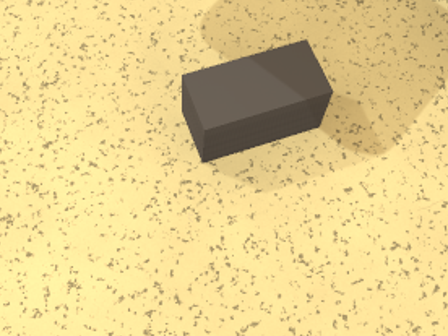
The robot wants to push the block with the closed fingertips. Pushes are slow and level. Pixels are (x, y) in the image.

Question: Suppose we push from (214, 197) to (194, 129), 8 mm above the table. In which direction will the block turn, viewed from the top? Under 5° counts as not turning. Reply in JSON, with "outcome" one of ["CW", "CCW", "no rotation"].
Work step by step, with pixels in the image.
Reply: In the image, it goes mostly up.
The center of mass is at (253, 102). Projected to the push's height, it's at (252, 108).
The push's line passes left of the center of mass.
Pushing up, left of the center of mass, turns it clockwise.
Answer: {"outcome": "CW"}
